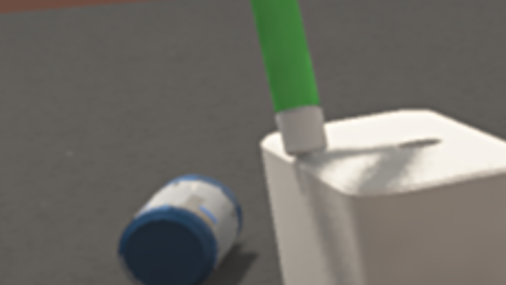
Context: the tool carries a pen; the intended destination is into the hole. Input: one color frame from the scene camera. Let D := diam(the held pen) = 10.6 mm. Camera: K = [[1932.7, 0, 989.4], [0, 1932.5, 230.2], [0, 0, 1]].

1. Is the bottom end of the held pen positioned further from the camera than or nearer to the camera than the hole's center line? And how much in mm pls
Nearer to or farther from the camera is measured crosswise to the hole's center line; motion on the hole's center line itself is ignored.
Unclear from this view: somewhere between 8.0 mm nearer and 4.0 mm further. I'd look again from closer, or from another side.
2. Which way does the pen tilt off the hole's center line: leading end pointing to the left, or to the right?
right
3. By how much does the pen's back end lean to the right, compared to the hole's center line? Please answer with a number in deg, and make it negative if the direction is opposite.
-4
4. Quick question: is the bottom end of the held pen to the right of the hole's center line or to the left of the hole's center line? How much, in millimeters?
left, 26.6 mm
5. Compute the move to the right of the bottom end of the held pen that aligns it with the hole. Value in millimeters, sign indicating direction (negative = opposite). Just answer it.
26.6
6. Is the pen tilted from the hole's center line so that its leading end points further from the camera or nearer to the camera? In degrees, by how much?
nearer, 13°
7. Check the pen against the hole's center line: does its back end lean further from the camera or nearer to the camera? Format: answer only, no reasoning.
further
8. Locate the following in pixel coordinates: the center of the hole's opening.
[420, 143]
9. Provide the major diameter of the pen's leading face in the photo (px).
37 px
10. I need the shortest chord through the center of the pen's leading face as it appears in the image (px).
1 px
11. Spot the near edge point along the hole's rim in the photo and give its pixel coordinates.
[421, 147]
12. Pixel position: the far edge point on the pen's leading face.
[308, 153]
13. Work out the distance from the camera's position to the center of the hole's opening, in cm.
50.2 cm
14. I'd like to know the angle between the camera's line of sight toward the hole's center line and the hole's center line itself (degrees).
79°
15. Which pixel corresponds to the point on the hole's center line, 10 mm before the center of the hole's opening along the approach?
[414, 104]
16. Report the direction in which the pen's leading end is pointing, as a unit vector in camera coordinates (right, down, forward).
[0.19, 0.98, 0.08]
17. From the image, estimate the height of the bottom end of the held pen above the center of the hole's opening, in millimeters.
1.1 mm
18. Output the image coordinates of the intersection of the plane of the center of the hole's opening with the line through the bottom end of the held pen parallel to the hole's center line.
[308, 158]
